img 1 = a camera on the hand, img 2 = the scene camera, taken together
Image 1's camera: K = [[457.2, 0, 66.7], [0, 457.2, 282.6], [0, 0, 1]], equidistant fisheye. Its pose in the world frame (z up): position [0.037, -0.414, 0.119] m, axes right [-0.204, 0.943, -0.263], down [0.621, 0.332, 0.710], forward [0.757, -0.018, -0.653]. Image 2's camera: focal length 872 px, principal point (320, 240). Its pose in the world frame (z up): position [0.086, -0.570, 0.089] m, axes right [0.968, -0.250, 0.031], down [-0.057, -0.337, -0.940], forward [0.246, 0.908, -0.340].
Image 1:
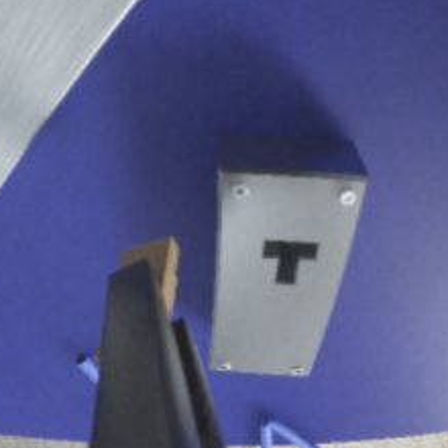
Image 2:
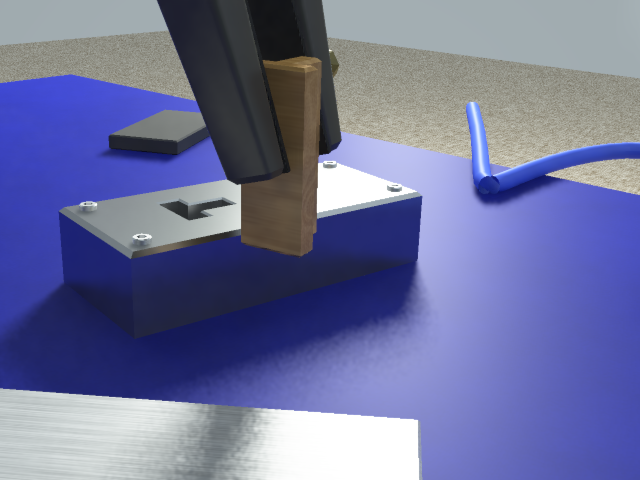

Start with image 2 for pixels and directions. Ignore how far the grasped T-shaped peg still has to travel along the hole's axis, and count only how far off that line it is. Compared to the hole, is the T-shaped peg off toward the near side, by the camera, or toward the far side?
Toward the near side, 32 mm.

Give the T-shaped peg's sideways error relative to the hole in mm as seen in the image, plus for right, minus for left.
+21 mm

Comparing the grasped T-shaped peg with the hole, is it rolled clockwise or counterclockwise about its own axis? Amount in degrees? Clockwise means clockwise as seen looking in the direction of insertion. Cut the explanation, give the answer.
Counterclockwise, 22°

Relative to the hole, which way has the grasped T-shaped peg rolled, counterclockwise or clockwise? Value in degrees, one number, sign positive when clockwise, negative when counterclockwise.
-22

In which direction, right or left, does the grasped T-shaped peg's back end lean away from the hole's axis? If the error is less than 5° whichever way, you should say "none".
none

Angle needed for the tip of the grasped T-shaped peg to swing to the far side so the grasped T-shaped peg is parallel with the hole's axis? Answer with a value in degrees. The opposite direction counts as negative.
0

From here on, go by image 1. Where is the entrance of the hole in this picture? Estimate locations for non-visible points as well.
(288, 263)

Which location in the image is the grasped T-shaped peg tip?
(158, 260)

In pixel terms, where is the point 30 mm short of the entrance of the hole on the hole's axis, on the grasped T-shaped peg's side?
(295, 348)

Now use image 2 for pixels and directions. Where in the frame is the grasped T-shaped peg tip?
(288, 242)

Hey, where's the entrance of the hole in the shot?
(201, 205)

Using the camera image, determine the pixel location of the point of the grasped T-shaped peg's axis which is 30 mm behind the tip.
(291, 107)

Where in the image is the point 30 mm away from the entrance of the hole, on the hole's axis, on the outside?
(199, 87)

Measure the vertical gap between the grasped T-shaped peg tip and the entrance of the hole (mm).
2 mm

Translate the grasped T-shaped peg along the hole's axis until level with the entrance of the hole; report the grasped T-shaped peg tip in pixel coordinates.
(288, 250)

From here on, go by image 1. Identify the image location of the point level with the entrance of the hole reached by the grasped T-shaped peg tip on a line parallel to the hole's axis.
(159, 256)
